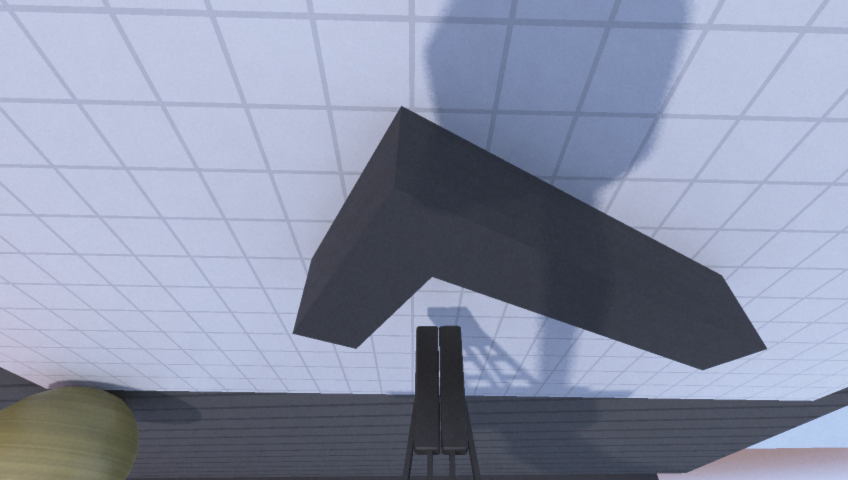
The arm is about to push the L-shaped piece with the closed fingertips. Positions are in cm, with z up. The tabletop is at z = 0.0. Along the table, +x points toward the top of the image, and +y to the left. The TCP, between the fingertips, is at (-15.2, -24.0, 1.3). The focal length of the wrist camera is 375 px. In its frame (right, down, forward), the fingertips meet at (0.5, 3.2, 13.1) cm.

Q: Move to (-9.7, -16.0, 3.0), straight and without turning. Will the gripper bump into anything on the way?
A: Yes.

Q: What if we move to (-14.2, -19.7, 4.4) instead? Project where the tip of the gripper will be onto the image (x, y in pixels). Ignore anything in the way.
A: (282, 415)
